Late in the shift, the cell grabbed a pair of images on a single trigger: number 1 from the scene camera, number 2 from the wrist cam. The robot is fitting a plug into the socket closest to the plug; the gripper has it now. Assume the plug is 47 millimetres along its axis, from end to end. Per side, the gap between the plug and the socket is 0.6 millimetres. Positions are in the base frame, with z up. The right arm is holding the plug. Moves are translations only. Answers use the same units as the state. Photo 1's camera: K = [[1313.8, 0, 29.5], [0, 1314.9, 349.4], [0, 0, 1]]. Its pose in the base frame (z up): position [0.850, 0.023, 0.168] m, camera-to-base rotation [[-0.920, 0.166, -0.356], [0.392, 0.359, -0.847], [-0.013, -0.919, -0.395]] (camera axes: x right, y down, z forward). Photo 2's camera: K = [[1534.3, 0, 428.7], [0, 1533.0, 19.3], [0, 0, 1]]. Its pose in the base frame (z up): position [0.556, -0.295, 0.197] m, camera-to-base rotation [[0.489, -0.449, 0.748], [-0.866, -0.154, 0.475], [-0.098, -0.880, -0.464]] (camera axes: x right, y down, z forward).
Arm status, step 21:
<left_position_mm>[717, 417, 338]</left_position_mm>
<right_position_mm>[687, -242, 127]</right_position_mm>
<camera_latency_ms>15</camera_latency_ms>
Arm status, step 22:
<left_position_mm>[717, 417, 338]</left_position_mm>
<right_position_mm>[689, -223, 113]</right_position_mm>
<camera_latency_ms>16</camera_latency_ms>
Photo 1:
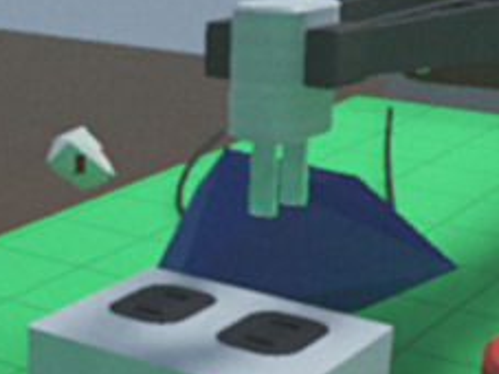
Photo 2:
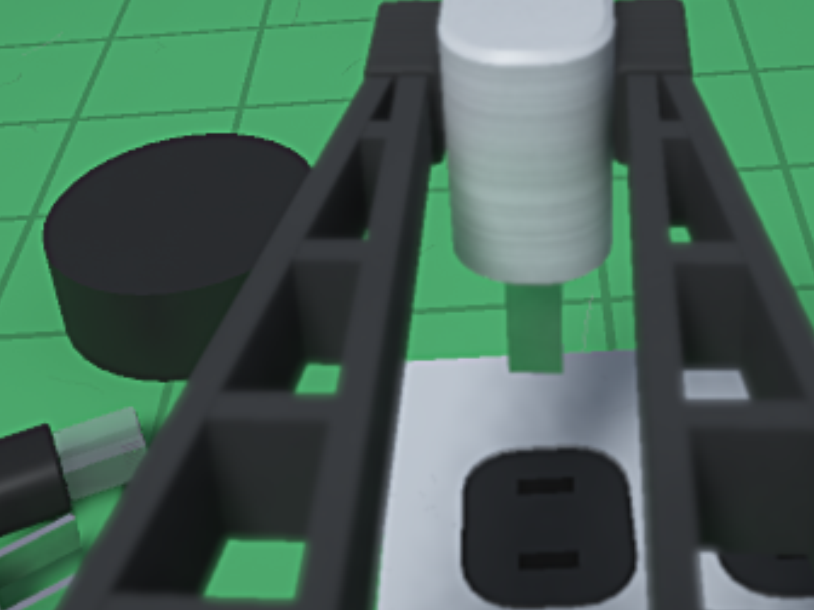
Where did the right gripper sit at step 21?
[687, -242, 127]
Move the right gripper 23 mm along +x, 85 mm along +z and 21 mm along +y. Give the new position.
[712, -202, 198]
